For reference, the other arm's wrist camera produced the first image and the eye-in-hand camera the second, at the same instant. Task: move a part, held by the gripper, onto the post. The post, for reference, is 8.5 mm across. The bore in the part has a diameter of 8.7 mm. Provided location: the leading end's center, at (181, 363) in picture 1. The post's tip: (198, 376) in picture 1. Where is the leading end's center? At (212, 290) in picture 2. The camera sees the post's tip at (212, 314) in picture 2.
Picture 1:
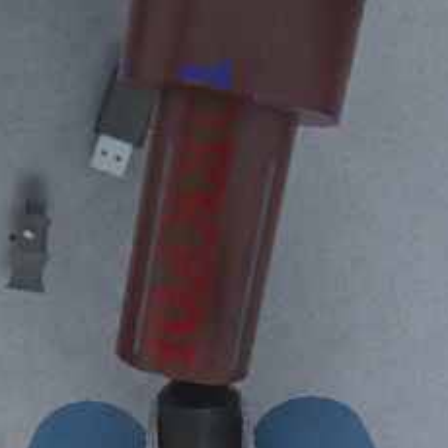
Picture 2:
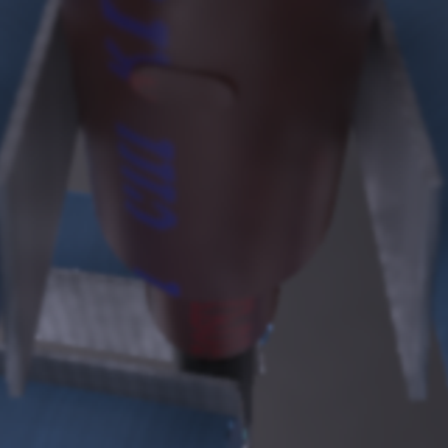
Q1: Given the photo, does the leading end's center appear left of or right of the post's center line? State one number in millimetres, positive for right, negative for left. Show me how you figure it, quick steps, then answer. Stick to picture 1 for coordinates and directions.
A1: Leading end at (181, 363), post at (198, 376)
Gap along the axis ≈ 1.5 mm
Pushed straight on, it lands at (181, 378)
Its miss has a component of 16.8 px left
Scale that way ≈ 10.06 px/mm
Offset = 16.8 / 10.06 = 1.7 mm
Answer: -1.7
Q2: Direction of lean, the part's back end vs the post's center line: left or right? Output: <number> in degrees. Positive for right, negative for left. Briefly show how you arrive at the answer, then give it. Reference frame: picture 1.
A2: Leading end at (181, 363)
30 mm back along its center line: (238, 48)
If it were straight, that would be at (172, 39)
The difference has a component of 67.0 px right
At about 11.14 px/mm, that's 67.0 / 11.14 = 6.0 mm
Its back end leans asin(6.0 / 30) = 12° that way, so its leading end points left
Answer: 12
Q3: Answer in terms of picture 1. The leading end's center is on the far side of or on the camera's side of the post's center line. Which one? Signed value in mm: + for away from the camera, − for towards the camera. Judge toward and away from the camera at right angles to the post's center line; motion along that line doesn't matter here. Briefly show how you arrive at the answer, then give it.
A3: Picture 1: leading end at (181, 363), post at (198, 376)
Picture 2: leading end at (212, 290), post at (212, 314)
Let g be the gap along the axis, d the offset away from picture 1's camera, and s the offset to the right in picture 1
s ≈ -1.7 mm
In picture 1 it looks 1.3 mm out along the axis: 0.95 g + 0.31 d = 1.3
In picture 2 it looks 0.0 mm across the axis (right is positive): 0.98 d - 0.2 s = 0.0
Solving: g = 1.5 mm, d = -0.3 mm
Answer: -0.3
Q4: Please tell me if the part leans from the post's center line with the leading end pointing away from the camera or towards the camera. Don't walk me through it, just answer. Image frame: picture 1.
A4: towards
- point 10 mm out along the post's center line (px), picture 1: (196, 277)
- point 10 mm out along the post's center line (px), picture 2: (212, 254)
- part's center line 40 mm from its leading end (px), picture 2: (215, 84)
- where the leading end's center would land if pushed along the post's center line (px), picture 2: (212, 298)
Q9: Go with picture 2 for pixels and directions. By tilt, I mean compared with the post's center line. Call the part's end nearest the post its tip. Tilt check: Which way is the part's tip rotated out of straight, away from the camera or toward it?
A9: The tip is rotated 12° away from the camera.
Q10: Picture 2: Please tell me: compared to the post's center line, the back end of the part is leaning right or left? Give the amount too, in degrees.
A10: 0 degrees
